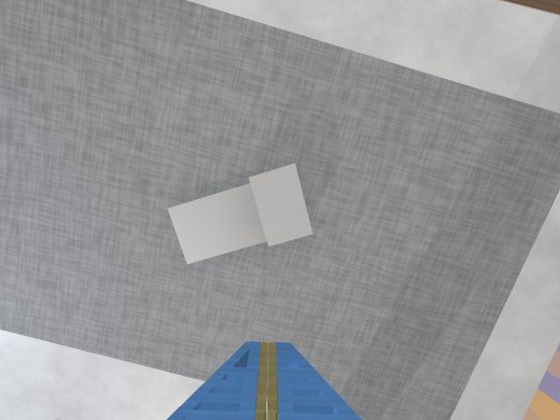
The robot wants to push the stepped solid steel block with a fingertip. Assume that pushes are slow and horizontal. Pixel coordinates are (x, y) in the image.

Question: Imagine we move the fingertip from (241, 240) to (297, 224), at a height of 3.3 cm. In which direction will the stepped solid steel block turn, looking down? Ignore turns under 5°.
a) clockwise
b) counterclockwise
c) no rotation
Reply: b

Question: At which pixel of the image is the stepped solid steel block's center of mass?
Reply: (259, 212)

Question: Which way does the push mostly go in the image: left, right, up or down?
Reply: right
